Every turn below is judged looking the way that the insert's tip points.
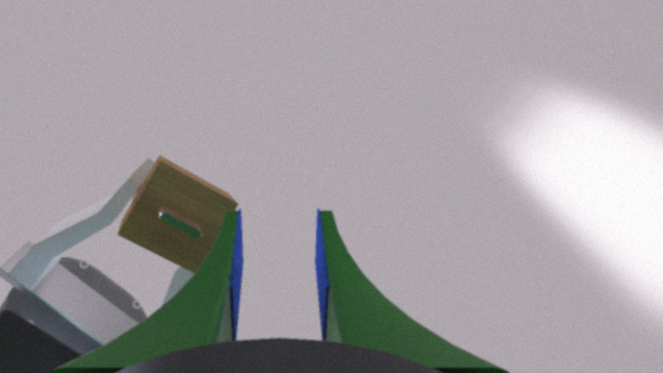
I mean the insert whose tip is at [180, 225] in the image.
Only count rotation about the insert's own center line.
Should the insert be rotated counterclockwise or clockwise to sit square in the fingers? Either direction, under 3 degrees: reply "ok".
Counterclockwise
